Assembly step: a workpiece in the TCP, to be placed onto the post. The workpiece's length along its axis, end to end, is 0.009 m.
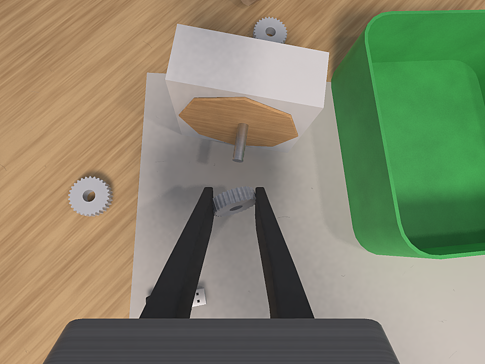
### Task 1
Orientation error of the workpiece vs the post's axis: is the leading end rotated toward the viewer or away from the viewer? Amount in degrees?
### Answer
away, 10°
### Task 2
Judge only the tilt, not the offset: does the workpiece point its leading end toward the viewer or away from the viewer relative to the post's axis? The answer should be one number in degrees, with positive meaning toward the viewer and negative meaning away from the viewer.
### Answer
-10
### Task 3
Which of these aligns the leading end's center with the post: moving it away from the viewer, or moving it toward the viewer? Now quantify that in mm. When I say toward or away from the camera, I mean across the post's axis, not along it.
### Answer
Hard to tell from this view: probably between 10.0 mm toward and 2.0 mm away. I'd look again from closer, or from another side.
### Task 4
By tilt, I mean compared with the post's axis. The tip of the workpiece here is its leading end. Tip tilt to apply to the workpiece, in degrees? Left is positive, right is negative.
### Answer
-26°
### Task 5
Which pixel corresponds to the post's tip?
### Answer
[237, 160]
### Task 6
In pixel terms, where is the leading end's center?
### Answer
[232, 195]
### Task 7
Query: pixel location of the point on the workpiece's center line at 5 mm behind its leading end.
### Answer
[234, 202]
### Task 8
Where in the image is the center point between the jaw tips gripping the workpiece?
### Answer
[234, 202]
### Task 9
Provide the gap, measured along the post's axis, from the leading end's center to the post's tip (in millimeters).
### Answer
24.2 mm
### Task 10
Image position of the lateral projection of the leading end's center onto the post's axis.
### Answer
[232, 195]
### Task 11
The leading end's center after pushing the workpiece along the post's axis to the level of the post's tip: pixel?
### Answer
[237, 162]
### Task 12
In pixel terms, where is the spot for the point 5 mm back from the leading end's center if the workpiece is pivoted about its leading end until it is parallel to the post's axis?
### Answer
[230, 203]
